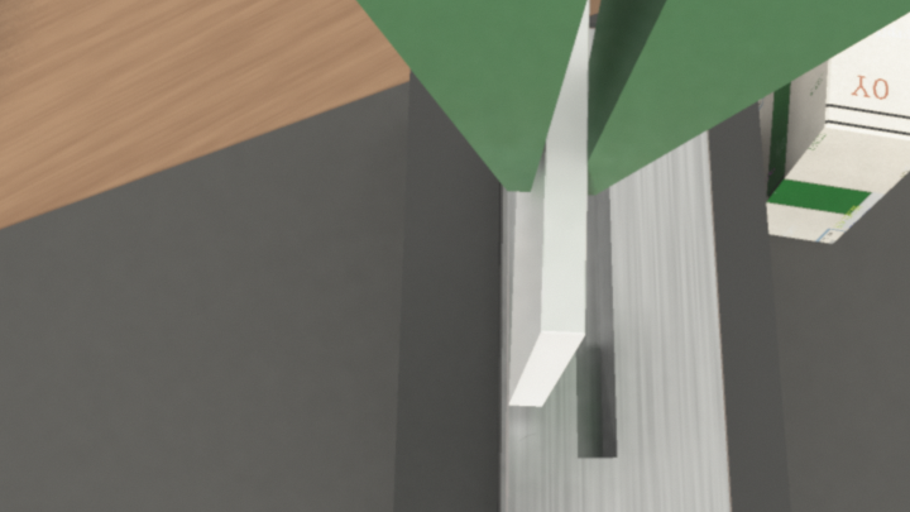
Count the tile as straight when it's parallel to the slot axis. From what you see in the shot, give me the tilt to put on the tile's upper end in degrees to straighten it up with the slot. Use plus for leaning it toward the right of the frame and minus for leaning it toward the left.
-2°
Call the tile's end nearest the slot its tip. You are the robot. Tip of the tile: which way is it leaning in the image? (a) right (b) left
b
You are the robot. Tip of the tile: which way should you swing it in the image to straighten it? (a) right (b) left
a
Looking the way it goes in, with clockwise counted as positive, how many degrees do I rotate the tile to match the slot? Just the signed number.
-2
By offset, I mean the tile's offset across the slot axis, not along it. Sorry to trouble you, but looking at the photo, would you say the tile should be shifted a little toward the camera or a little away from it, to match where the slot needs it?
toward
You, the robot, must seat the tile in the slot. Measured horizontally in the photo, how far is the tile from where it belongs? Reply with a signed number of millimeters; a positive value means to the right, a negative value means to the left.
-14.4 mm
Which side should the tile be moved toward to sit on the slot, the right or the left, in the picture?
right
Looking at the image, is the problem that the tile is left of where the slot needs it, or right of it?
It's left of it.
